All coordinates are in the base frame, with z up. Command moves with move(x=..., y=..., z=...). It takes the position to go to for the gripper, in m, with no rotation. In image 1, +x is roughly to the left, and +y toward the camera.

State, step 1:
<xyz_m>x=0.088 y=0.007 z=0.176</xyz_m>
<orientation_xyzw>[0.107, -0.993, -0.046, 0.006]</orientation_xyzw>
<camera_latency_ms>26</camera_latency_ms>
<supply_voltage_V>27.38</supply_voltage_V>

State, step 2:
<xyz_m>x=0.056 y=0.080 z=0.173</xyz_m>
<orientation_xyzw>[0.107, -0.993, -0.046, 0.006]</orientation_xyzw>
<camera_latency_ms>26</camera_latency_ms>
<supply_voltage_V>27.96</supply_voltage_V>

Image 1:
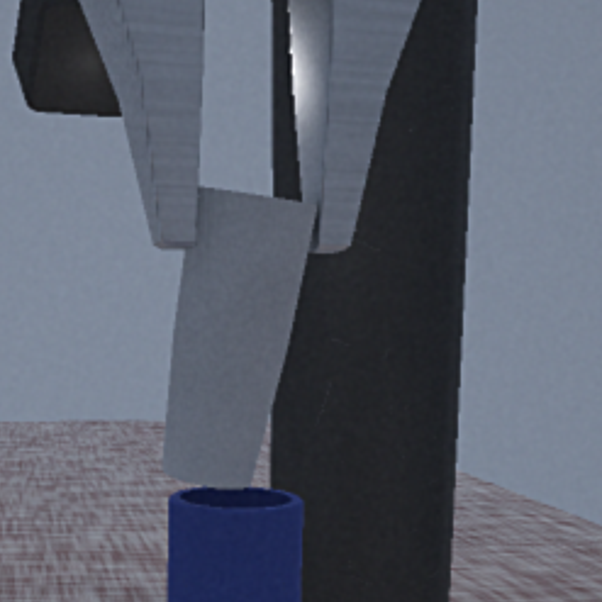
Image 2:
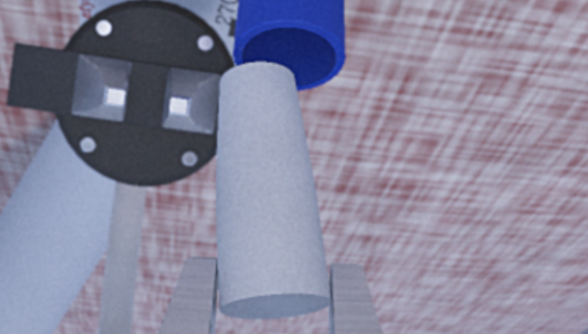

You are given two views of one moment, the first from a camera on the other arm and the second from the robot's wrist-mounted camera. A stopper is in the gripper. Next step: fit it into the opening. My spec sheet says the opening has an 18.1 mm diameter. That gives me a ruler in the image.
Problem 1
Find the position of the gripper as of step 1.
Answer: x=0.088 y=0.007 z=0.176
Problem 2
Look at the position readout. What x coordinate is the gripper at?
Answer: 0.056 m
